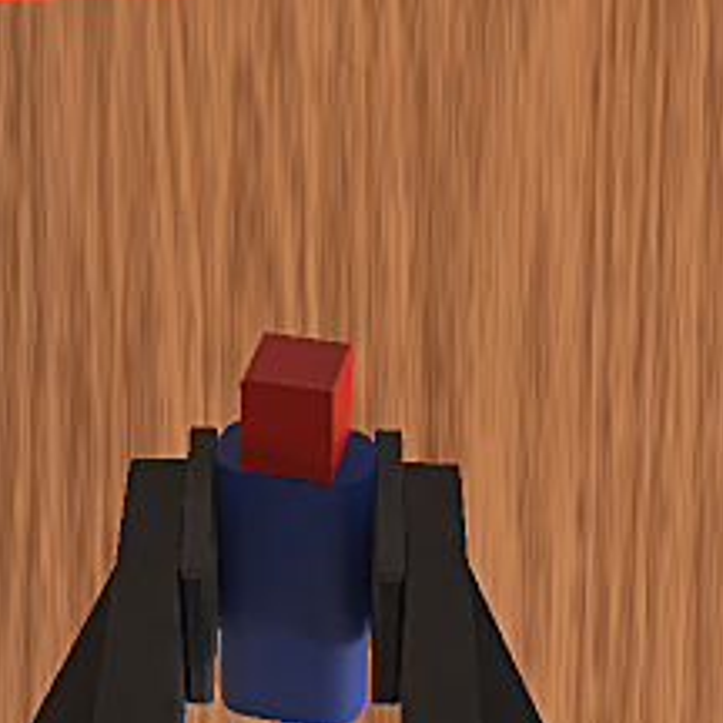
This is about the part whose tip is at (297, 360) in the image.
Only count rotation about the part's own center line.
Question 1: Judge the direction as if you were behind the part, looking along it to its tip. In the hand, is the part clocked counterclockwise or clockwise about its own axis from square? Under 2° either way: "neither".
counterclockwise

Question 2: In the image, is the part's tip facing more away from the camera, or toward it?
toward
